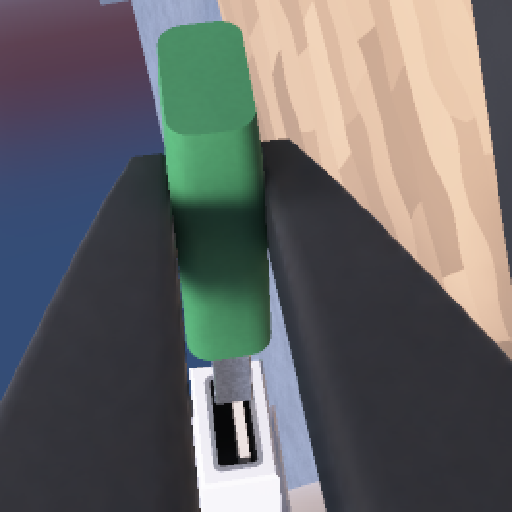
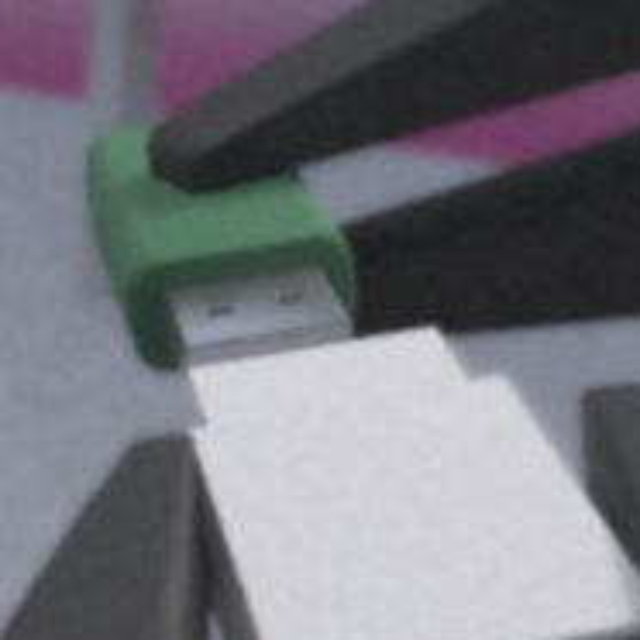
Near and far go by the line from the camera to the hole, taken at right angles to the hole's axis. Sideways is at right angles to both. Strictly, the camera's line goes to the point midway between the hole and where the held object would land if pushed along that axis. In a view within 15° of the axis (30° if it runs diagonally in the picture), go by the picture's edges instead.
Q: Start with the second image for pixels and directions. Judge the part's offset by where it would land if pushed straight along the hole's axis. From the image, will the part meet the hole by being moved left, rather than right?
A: No
